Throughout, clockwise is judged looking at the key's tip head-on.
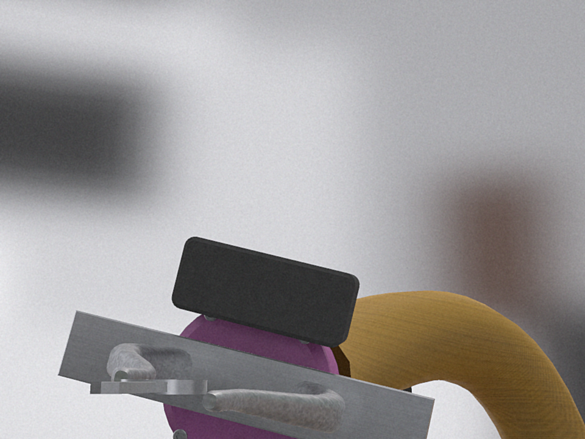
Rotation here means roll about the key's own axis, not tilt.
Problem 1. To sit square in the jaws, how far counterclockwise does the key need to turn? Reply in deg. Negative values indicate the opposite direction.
-13
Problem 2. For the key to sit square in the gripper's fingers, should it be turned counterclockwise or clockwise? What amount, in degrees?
Clockwise, 13°
